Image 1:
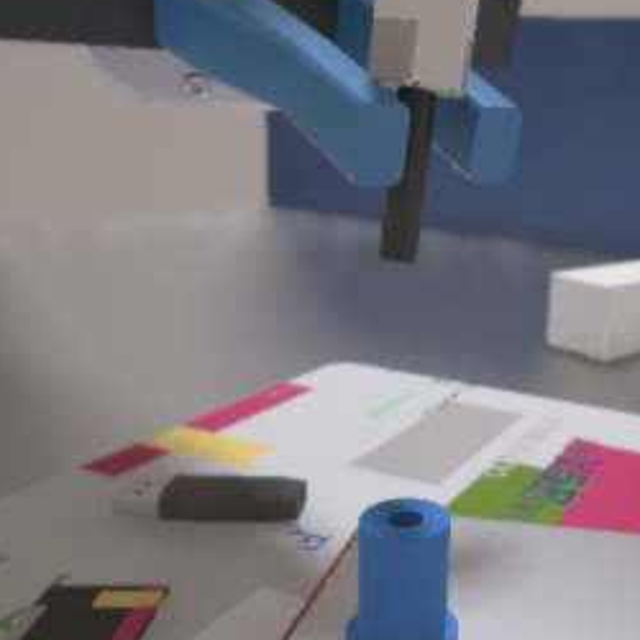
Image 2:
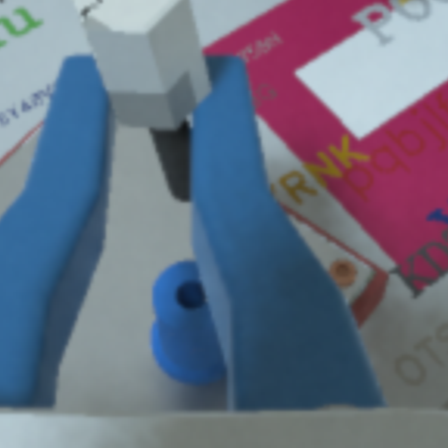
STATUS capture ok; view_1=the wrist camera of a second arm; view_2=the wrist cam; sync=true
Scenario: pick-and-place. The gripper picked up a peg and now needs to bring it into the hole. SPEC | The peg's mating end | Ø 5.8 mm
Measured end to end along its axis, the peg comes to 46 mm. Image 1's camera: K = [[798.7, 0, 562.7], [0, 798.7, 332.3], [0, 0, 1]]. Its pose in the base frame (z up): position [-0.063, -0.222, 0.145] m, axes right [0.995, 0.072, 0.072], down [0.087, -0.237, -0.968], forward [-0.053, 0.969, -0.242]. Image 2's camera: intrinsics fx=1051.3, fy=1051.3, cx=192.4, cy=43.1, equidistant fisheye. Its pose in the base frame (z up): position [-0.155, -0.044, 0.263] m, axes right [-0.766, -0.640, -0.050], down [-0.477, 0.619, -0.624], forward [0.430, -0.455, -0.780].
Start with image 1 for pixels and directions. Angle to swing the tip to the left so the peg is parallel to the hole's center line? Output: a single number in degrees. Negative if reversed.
-5
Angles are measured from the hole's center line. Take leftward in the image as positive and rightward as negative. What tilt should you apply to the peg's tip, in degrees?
-5°
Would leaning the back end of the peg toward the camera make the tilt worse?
No
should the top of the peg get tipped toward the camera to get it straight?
yes
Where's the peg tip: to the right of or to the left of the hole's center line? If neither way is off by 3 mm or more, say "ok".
ok
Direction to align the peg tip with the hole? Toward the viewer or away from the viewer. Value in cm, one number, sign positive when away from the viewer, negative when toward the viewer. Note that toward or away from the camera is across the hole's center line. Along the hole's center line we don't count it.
-0.08
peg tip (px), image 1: (397, 259)
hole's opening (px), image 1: (405, 518)
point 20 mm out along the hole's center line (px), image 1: (408, 403)
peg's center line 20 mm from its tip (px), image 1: (413, 126)
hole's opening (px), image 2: (191, 294)
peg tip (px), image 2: (187, 186)
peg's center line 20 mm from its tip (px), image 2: (164, 112)
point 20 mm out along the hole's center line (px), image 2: (185, 246)
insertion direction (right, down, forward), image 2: [0.05, 0.62, 0.78]
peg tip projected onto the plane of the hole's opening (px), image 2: (199, 302)
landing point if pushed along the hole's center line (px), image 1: (391, 516)
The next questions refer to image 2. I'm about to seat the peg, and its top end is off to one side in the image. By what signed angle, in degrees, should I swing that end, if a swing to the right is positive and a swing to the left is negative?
6°
